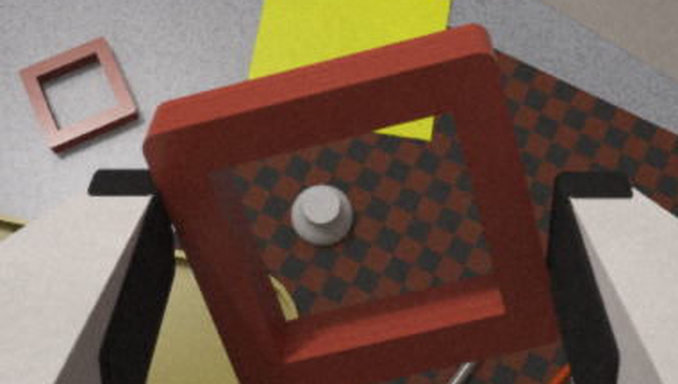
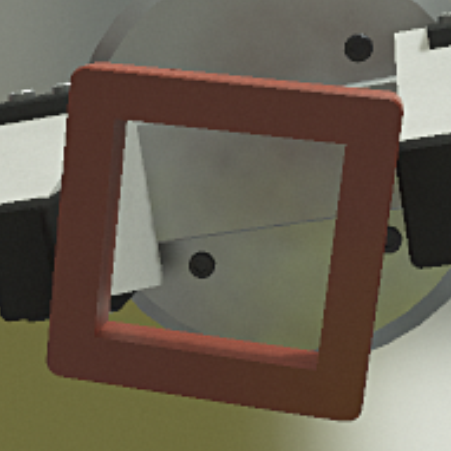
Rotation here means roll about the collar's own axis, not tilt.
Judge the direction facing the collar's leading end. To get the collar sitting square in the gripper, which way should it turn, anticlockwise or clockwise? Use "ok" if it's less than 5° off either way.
Anticlockwise
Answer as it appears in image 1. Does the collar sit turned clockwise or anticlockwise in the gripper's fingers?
Anticlockwise
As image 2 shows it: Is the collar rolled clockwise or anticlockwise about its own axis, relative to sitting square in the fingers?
Clockwise
